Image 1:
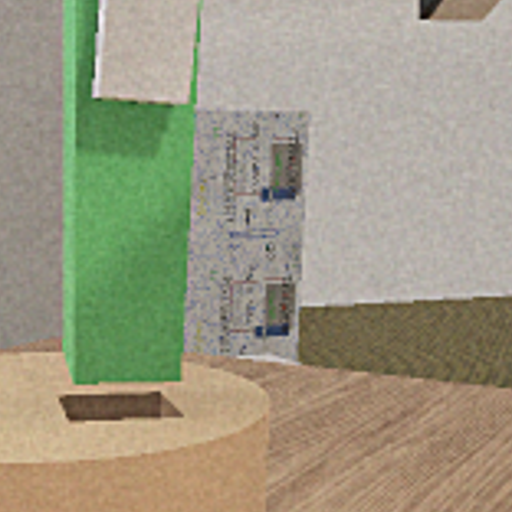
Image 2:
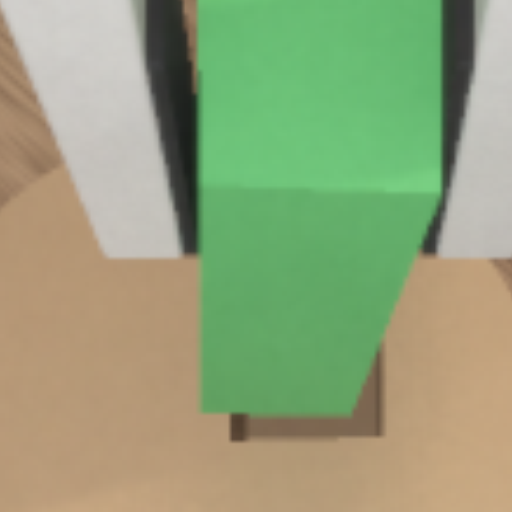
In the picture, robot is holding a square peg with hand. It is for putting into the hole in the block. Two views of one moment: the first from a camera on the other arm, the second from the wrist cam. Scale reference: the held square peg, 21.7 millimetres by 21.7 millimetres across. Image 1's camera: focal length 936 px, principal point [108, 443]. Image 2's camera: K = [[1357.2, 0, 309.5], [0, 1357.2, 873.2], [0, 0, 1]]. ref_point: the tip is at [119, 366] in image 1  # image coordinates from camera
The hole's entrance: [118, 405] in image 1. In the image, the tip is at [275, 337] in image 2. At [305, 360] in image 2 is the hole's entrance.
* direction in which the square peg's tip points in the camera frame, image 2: [-0.08, -0.07, 0.99]
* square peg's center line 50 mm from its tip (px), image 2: [300, 187]
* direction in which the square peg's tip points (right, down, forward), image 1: [-0.02, 0.93, 0.38]
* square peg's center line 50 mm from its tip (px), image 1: [126, 114]
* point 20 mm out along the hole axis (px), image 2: [300, 315]
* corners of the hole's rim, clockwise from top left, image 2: [227, 282], [381, 278], [383, 436], [230, 440]
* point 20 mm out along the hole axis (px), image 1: [117, 309]
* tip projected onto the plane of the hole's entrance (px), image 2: [278, 353]
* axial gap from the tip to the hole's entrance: 7 mm

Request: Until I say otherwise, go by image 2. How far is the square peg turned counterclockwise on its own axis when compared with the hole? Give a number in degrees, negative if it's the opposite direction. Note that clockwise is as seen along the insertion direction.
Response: -1

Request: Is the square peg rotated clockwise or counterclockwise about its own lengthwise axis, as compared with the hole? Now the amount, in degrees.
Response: clockwise, 1°
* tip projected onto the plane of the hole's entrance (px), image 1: [119, 401]

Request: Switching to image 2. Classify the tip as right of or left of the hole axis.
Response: left

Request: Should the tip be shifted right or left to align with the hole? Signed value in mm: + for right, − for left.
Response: 4
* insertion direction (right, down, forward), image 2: [0.03, -0.08, 1.00]

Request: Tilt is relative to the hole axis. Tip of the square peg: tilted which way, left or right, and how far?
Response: 6° to the left

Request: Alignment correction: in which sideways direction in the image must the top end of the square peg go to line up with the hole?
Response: Left
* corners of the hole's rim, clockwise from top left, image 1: [56, 395], [161, 391], [185, 417], [68, 422]
